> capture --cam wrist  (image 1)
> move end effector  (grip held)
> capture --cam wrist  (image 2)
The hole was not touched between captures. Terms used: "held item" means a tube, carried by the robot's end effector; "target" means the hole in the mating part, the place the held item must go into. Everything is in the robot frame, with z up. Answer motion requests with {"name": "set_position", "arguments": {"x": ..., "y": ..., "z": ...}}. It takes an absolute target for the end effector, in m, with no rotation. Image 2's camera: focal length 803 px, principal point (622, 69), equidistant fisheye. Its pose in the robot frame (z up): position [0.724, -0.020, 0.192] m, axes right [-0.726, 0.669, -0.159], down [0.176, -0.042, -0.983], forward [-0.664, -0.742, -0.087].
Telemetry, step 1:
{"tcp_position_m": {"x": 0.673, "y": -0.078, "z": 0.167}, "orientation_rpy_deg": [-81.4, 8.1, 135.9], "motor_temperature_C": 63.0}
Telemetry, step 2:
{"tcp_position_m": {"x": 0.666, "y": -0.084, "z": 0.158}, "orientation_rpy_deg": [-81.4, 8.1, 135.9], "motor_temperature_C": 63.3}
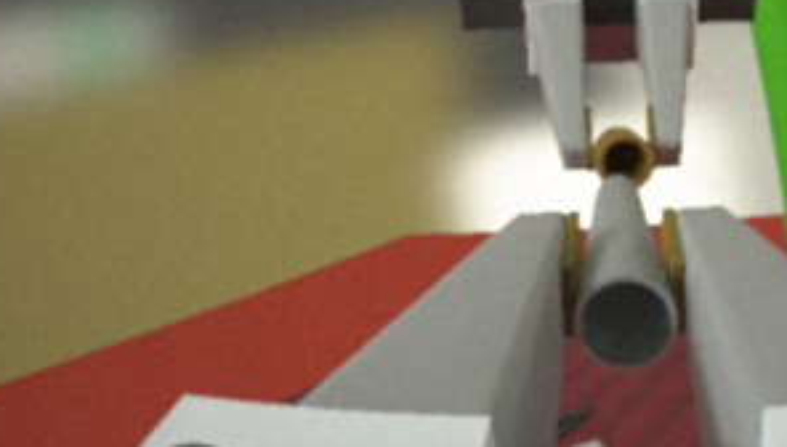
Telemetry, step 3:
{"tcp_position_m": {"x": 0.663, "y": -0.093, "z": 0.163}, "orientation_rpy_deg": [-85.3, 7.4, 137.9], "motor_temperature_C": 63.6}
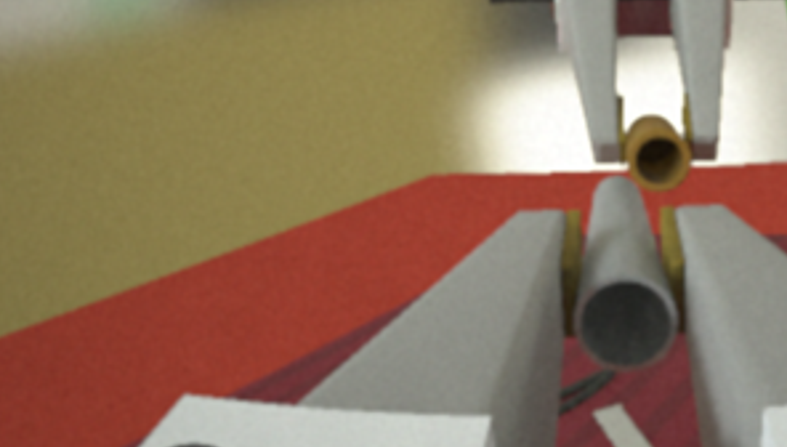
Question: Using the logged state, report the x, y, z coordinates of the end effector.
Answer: {"x": 0.663, "y": -0.093, "z": 0.163}

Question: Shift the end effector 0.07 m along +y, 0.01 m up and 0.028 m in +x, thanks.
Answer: {"name": "set_position", "arguments": {"x": 0.691, "y": -0.023, "z": 0.173}}

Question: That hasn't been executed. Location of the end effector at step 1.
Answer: {"x": 0.673, "y": -0.078, "z": 0.167}

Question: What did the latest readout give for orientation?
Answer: [-85.3, 7.4, 137.9]
